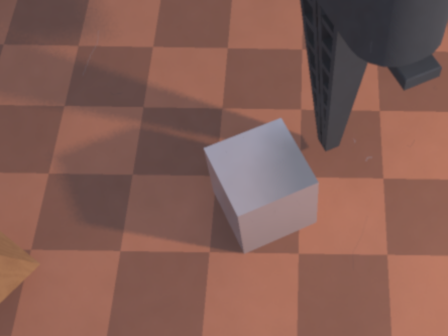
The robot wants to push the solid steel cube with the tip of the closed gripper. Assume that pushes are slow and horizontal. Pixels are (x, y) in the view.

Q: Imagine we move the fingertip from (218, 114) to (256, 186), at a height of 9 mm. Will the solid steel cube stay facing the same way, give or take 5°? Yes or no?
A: Yes
